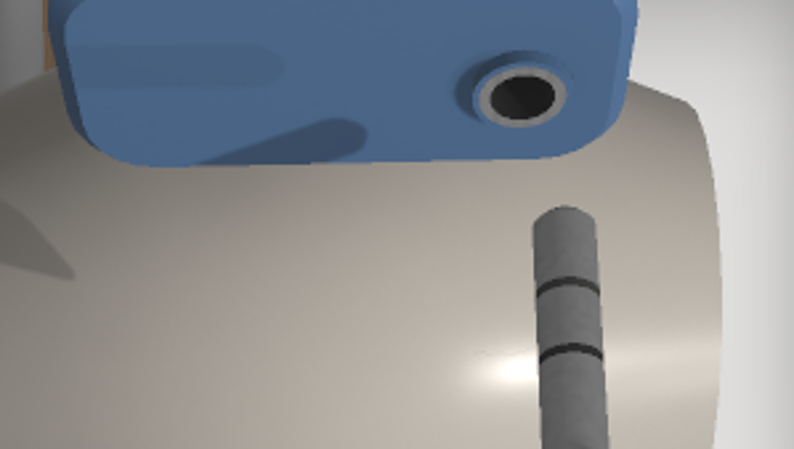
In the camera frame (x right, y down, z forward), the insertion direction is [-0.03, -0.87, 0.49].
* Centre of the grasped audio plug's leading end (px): (563, 219)
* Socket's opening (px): (522, 97)
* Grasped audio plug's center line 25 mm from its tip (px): (574, 438)
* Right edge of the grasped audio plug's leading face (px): (585, 217)
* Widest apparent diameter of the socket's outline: 66 px
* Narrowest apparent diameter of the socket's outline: 44 px
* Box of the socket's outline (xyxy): [489, 75, 555, 119]
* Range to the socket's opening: 19.9 cm
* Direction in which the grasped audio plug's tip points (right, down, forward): [0.00, -0.89, 0.45]
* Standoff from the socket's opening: 18.3 mm
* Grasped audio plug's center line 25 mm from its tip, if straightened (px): (583, 432)
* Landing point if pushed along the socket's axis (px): (550, 81)

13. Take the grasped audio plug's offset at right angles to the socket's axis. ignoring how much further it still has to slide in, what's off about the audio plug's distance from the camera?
it's too close

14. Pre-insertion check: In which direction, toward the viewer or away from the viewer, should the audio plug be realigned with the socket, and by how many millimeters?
Away from the viewer, 2.1 mm

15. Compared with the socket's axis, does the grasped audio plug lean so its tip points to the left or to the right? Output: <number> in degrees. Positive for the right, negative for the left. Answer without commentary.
2

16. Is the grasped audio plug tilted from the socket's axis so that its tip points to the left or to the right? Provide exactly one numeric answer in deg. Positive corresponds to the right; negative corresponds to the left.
2

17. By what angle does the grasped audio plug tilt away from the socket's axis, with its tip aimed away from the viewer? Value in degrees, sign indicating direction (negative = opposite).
-2

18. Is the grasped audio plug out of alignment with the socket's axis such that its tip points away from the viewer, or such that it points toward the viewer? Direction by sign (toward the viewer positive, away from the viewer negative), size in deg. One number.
2
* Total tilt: 3 deg
